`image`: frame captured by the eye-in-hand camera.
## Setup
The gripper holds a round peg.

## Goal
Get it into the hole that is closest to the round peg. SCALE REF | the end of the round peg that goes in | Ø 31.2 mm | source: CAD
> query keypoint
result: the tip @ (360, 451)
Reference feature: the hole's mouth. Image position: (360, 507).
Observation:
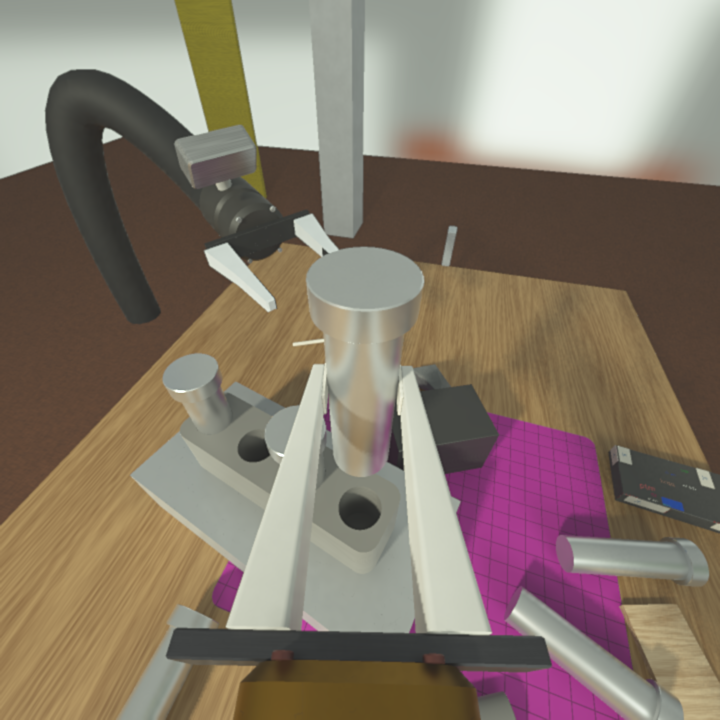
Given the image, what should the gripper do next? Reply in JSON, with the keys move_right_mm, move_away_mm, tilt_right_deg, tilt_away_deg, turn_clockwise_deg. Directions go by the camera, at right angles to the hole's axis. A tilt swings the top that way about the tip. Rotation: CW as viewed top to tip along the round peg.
{"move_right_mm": 0.1, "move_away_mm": -0.3, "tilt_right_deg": 0, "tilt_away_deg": 0, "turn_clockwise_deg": 0}
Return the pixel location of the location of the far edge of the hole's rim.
(360, 486)
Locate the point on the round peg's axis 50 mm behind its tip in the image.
(362, 395)
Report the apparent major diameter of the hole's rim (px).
44 px
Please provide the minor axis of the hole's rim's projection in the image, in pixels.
43 px
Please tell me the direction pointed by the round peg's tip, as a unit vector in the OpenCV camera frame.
[-0.01, 0.71, 0.71]
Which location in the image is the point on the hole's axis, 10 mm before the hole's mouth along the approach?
(360, 501)
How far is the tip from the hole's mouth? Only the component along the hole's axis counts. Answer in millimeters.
79 mm
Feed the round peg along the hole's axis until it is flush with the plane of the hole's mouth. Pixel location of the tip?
(359, 506)
